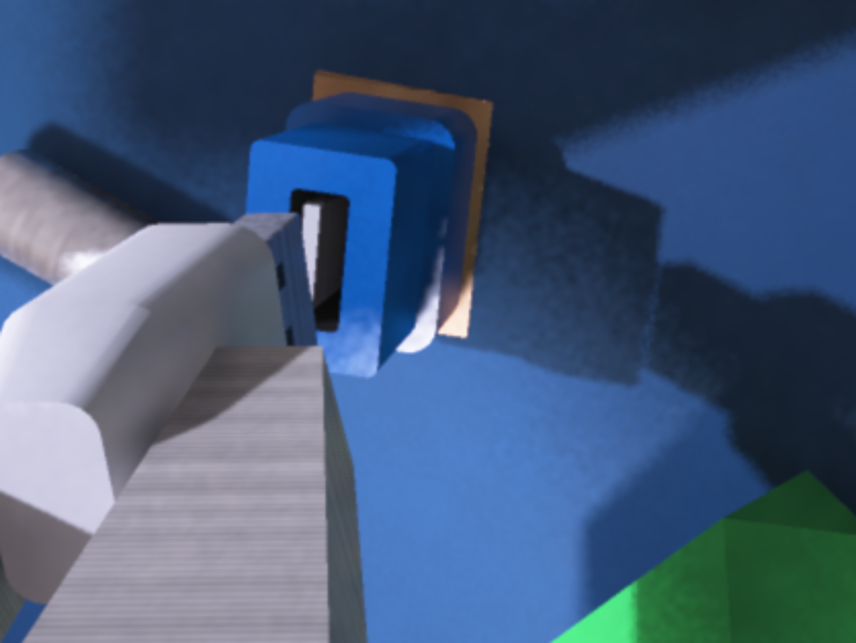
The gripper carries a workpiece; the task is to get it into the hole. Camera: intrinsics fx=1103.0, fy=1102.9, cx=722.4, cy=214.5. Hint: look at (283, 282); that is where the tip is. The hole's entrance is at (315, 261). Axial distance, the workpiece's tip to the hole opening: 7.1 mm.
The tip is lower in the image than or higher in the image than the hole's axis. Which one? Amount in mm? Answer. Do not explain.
0.0 mm
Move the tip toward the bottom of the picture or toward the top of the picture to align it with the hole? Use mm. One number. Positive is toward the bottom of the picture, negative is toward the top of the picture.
0.0
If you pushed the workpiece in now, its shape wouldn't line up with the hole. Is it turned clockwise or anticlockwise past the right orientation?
It's turned anticlockwise past it.
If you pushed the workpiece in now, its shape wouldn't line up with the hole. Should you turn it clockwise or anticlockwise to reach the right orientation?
Turn it clockwise.
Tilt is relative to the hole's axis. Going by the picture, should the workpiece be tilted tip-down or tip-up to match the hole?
tip-down
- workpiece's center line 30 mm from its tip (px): (78, 480)
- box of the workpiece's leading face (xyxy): [244, 212, 319, 349]
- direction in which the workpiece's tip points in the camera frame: [0.00, -0.31, 0.95]
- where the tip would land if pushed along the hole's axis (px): (314, 261)
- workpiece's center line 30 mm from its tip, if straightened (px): (72, 424)
